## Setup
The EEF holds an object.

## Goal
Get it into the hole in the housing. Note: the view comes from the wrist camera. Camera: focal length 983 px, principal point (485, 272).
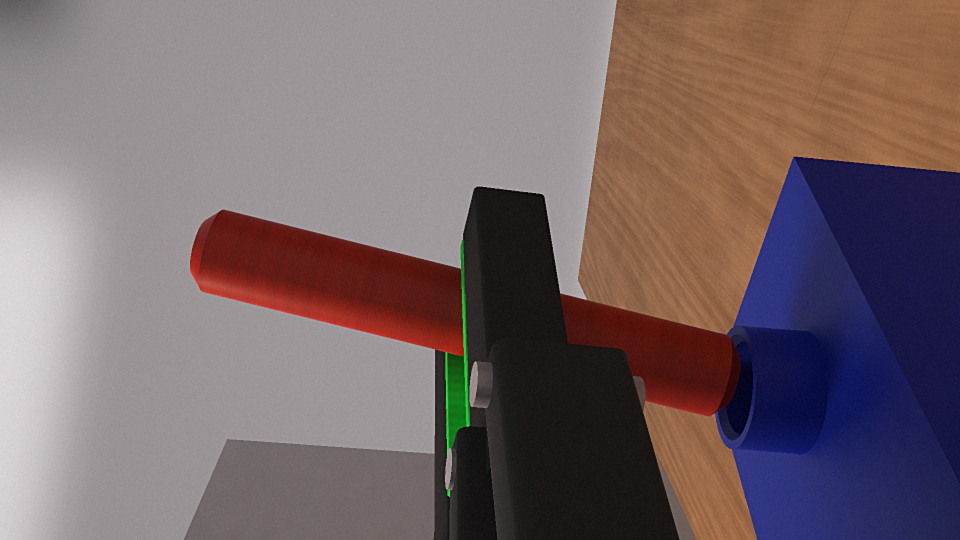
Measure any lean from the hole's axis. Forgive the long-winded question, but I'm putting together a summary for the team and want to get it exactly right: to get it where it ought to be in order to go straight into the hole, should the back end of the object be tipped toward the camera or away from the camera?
Toward

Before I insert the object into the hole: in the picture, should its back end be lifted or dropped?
Dropped

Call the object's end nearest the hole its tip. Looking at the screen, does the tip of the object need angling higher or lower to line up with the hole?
Higher

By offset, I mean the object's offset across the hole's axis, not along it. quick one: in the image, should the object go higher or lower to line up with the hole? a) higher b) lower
b

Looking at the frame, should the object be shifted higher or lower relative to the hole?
Lower
